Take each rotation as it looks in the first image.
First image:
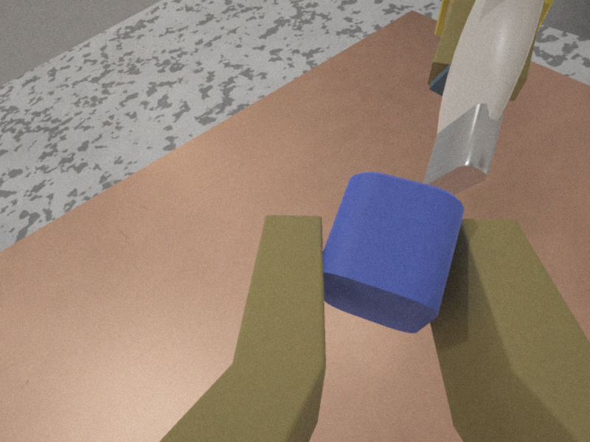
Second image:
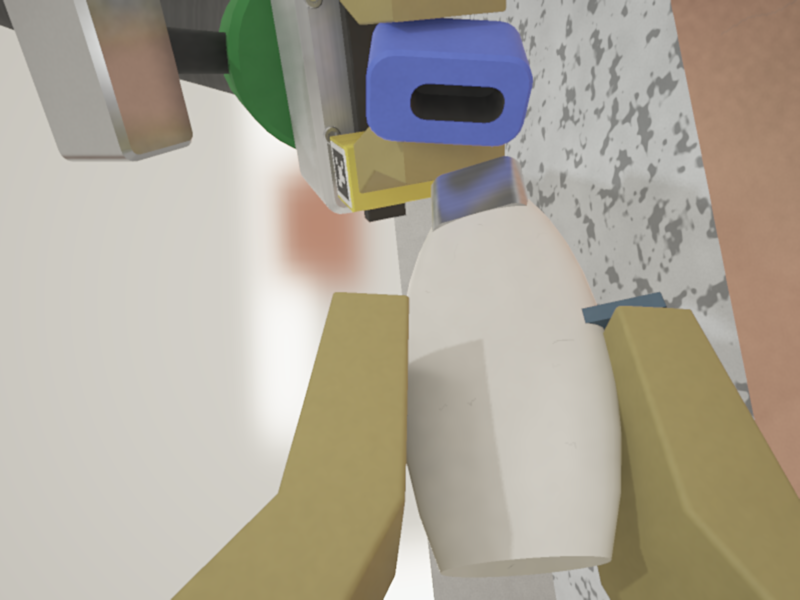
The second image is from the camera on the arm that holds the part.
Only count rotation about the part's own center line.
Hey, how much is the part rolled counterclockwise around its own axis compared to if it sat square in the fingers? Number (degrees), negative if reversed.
-24

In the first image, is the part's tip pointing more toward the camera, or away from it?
toward
